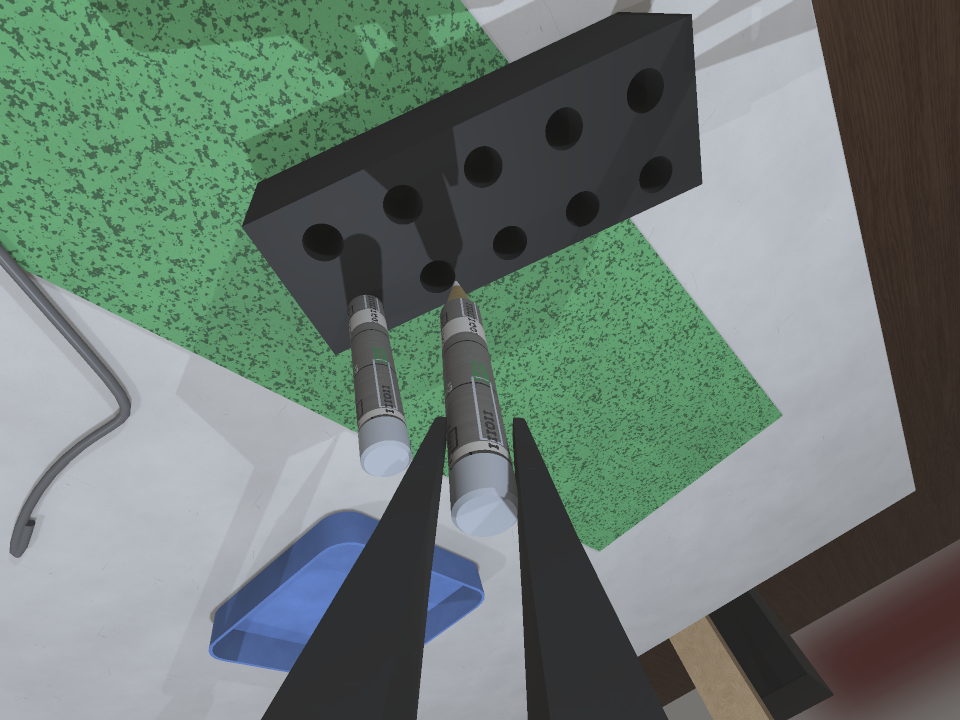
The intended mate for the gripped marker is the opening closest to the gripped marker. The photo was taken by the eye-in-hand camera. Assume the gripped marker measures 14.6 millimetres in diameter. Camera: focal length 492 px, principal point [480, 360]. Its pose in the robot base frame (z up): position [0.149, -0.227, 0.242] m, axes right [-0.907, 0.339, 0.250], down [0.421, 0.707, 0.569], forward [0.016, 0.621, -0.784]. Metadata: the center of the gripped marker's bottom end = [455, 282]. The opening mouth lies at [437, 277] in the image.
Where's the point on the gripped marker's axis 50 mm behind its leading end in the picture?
[463, 343]
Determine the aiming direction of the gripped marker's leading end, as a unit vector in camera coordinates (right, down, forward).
[-0.09, -0.53, 0.84]
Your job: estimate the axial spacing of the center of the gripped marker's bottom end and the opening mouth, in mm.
7 mm
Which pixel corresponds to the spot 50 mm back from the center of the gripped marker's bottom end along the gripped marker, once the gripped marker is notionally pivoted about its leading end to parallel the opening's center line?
[487, 349]
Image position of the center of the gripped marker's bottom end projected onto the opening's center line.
[441, 284]
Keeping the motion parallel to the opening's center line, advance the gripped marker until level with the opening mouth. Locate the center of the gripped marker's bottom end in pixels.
[452, 275]
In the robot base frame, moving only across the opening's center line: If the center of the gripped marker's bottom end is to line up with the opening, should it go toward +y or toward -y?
-y
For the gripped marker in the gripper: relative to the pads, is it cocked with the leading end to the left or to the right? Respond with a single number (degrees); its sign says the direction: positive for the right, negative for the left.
-6
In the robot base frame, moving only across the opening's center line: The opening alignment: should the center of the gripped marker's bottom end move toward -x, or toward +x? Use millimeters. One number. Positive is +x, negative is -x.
6
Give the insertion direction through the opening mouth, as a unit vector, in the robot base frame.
[0.00, 0.00, -1.00]
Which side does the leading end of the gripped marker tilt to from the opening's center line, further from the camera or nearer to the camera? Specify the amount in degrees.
Further, 7°
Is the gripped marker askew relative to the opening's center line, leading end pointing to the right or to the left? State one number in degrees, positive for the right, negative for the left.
7
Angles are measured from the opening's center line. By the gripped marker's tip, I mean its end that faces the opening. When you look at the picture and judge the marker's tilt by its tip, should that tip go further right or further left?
The tip should go further left.
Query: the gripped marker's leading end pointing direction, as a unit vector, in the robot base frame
[-0.12, 0.12, -0.99]
